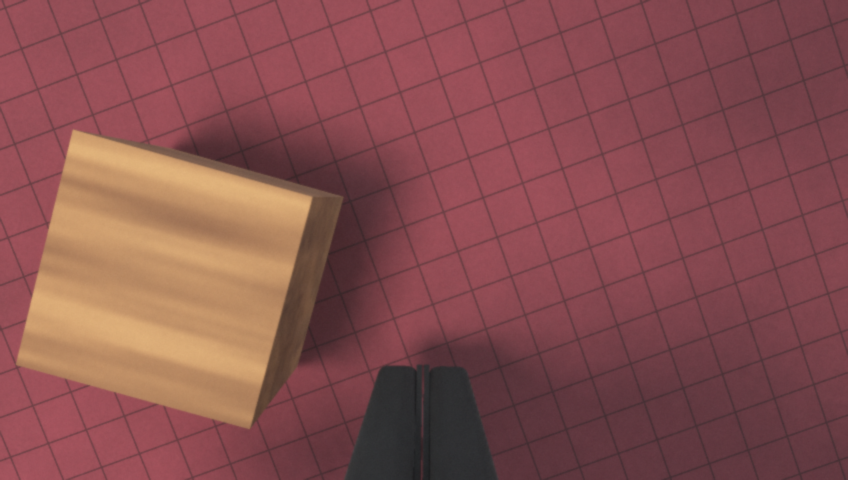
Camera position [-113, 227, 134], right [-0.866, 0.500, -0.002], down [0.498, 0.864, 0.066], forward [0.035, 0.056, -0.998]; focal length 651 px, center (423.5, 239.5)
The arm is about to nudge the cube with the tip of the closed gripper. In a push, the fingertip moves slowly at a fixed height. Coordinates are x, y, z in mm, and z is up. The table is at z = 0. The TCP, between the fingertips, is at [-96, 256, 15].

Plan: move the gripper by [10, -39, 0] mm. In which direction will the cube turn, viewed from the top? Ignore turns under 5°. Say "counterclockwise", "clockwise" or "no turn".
counterclockwise

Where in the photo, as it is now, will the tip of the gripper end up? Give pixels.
[269, 223]

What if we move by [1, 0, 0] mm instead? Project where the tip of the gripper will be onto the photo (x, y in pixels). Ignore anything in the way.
[416, 380]

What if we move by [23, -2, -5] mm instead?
[313, 418]

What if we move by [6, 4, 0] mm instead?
[405, 409]
